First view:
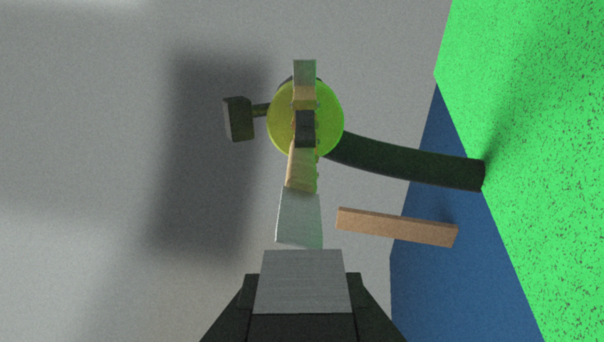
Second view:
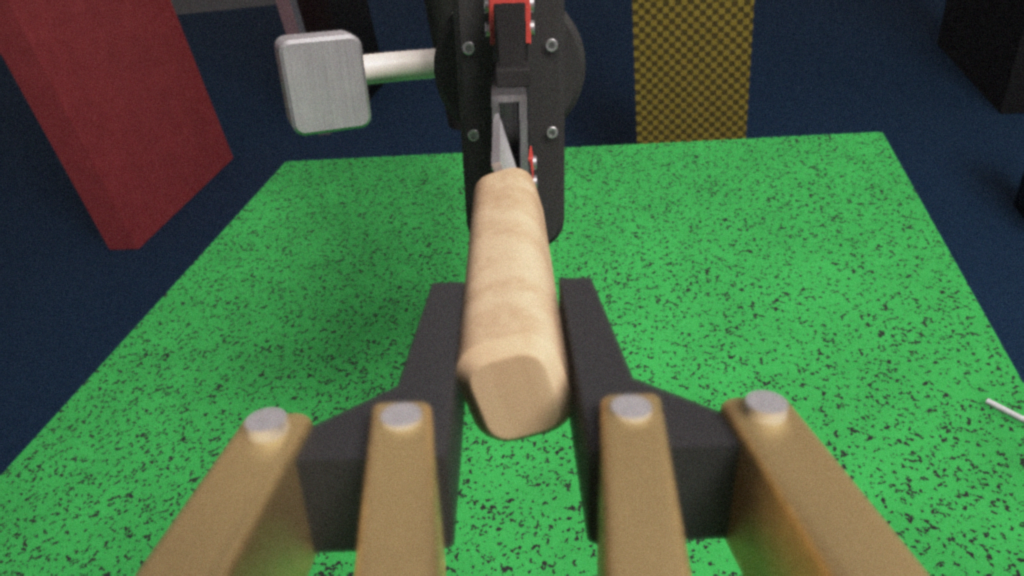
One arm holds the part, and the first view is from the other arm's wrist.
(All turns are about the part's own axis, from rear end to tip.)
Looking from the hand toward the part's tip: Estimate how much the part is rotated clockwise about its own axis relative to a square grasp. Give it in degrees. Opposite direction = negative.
-16

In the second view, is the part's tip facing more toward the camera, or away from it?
away
